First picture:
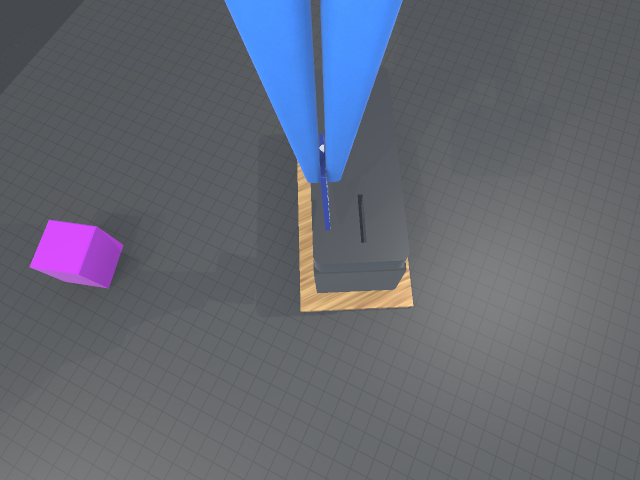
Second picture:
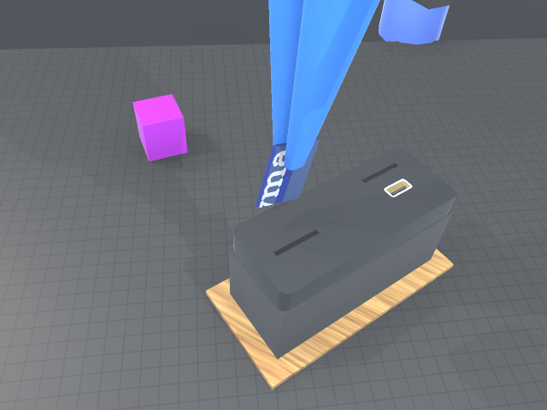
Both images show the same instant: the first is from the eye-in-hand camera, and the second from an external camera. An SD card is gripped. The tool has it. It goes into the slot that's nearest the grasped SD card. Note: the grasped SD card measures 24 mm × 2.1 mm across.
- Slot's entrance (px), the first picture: x=362, y=218
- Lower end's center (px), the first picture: x=326, y=208
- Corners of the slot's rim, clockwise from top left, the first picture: x=357, y=194, x=362, y=194, x=366, y=242, x=361, y=242
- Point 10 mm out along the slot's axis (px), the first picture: x=363, y=209
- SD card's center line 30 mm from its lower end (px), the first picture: x=322, y=158
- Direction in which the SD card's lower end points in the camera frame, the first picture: [0.06, 0.59, 0.81]
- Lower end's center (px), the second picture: x=277, y=201
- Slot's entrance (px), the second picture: x=297, y=242
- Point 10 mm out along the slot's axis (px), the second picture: x=298, y=228
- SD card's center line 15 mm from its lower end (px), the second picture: x=286, y=175
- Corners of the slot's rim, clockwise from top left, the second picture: x=273, y=252, x=316, y=229, x=319, y=232, x=276, y=256
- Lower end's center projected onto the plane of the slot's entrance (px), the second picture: x=276, y=219
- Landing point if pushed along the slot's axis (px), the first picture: x=327, y=219

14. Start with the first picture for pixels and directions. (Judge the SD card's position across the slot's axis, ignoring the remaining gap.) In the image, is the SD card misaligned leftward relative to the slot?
Yes

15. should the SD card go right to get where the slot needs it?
yes

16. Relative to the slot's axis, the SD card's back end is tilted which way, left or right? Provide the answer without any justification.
Left

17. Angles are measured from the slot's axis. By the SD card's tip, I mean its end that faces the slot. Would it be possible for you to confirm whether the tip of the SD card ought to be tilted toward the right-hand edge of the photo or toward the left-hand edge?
It ought to be tilted toward the left-hand edge.

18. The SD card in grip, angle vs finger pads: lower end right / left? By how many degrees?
Right, 2°

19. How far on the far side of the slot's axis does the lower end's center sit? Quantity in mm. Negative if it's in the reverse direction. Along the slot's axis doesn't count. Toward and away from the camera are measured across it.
-1.8

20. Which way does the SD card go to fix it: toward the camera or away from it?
Away from the camera, 1.8 mm.

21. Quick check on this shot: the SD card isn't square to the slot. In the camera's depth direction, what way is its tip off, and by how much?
Toward the camera, 16°

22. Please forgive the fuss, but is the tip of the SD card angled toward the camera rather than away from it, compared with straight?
Yes

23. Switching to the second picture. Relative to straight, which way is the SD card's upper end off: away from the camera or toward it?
Its upper end is off away from the camera.
